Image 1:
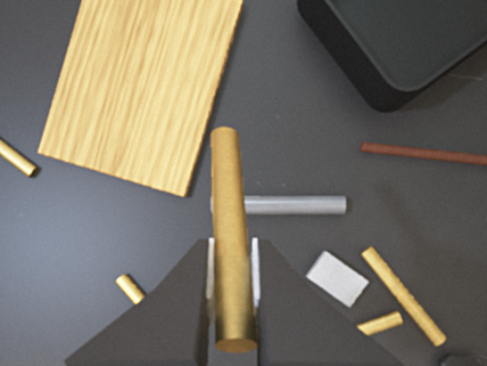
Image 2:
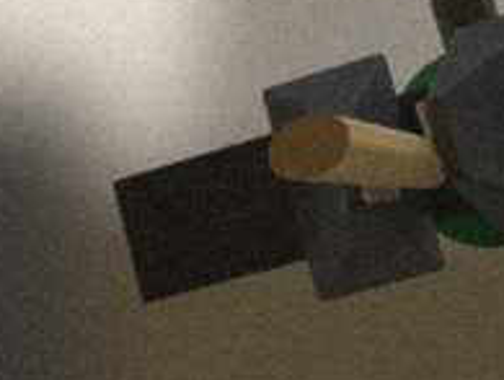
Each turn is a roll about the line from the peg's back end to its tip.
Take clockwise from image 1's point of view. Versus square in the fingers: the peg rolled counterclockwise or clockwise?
Clockwise

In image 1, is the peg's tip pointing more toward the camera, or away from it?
Away
